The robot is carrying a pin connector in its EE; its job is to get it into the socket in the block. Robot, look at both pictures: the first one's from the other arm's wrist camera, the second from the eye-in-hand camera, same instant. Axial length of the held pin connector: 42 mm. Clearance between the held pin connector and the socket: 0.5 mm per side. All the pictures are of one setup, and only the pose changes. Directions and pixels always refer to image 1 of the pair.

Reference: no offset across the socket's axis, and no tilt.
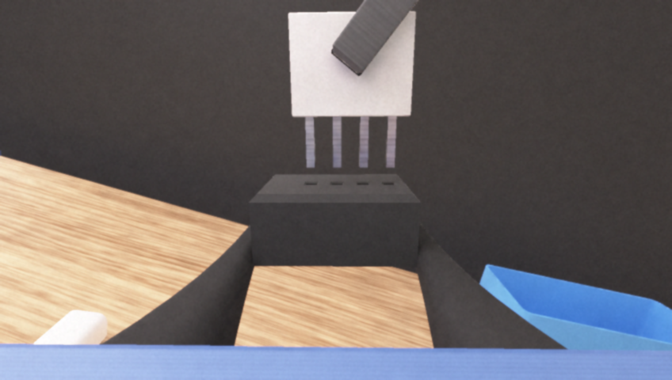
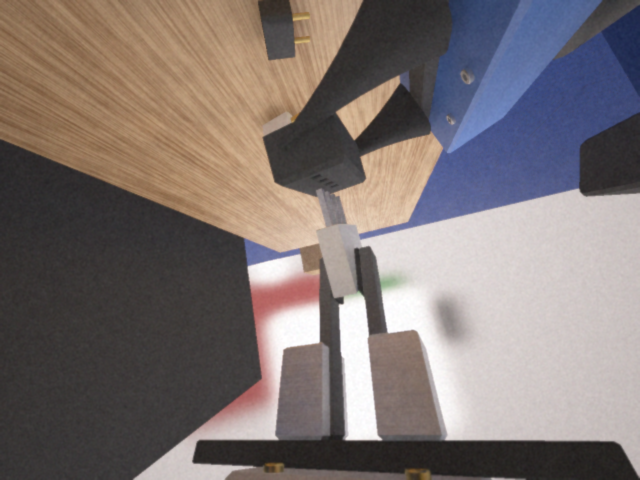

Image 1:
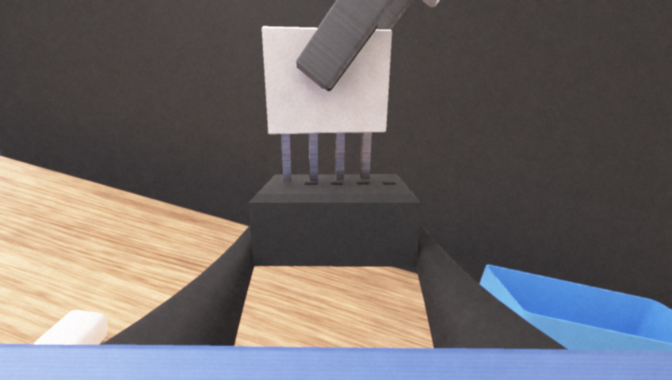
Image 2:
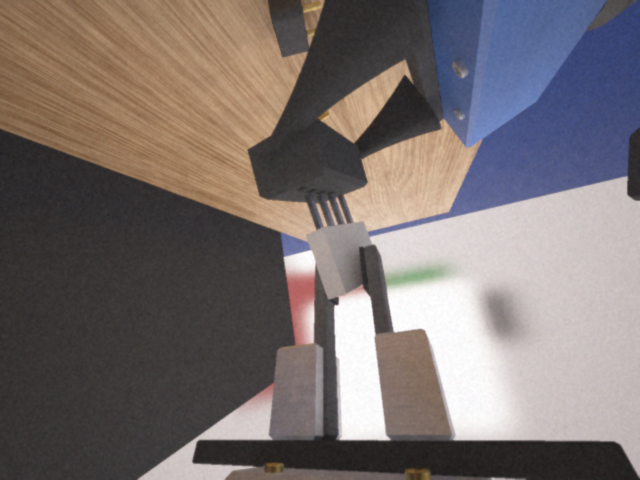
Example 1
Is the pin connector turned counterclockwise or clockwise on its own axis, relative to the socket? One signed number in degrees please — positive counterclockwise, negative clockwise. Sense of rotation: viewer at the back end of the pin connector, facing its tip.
9.1
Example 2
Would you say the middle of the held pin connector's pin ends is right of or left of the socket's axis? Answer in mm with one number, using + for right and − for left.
-7
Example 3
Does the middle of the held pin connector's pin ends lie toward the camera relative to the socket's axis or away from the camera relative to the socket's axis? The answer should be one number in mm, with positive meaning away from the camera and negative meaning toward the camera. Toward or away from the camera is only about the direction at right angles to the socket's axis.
0
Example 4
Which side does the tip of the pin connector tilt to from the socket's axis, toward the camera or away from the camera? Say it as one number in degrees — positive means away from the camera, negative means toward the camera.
5.4
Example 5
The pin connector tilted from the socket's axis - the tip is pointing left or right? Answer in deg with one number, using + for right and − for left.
-0.8
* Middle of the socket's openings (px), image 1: (350, 183)
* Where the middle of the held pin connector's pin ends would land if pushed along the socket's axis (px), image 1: (326, 183)
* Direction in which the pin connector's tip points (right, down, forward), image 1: [-0.01, 0.94, 0.33]

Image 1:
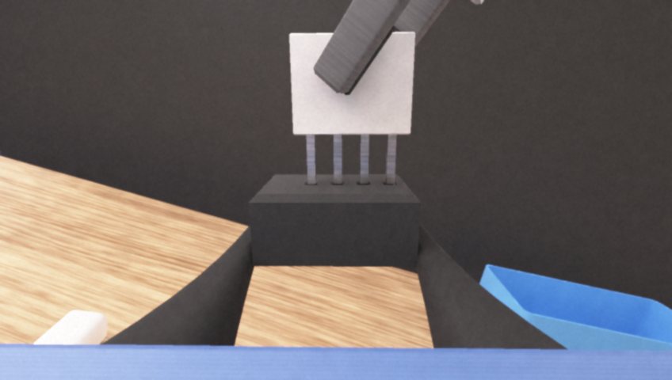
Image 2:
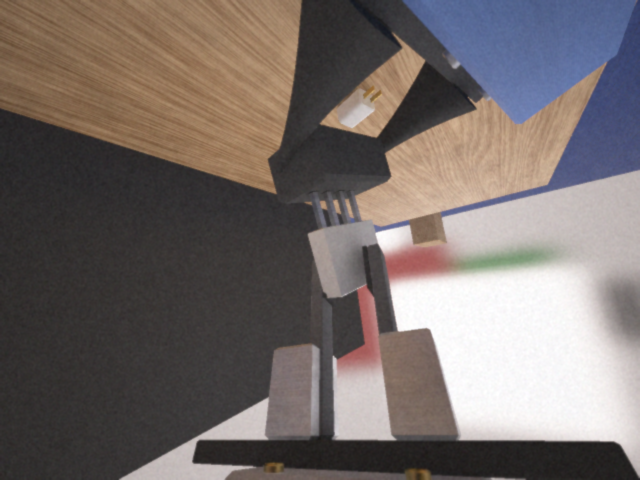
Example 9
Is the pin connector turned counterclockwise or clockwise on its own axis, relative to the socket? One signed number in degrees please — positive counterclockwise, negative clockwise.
0.0
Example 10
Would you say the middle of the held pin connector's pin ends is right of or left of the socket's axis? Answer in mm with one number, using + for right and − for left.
0
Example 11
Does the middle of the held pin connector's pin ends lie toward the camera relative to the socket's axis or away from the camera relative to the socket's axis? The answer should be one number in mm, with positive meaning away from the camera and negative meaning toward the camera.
0
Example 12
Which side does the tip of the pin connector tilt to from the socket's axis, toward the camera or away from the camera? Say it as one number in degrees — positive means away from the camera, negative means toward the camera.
0.0
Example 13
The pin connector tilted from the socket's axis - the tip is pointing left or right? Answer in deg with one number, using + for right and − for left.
0.2
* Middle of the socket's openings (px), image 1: (350, 183)
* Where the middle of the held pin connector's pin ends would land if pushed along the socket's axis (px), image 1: (350, 183)
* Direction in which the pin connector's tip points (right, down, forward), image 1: [0.01, 0.97, 0.24]

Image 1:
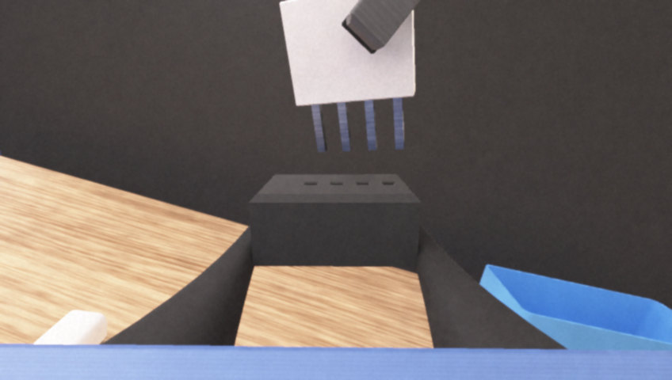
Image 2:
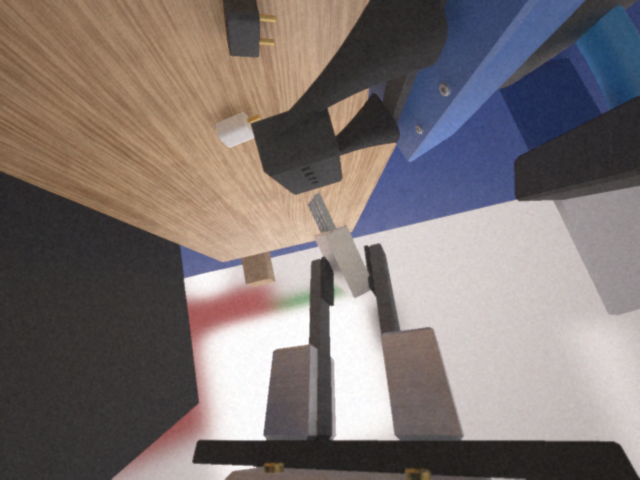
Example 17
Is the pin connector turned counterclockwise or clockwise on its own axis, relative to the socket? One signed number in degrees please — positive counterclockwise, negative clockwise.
-14.7
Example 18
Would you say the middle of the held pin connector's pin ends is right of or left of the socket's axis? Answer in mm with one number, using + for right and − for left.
3
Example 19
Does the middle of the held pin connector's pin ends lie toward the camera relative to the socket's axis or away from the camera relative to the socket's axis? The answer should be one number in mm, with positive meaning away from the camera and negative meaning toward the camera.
2
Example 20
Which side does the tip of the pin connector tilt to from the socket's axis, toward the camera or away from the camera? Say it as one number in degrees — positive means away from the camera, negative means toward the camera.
9.2
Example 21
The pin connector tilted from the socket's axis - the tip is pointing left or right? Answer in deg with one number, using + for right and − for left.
6.0
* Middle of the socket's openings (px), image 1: (350, 183)
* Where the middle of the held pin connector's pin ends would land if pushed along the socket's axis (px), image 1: (359, 182)
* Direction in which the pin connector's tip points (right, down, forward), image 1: [0.12, 0.91, 0.39]
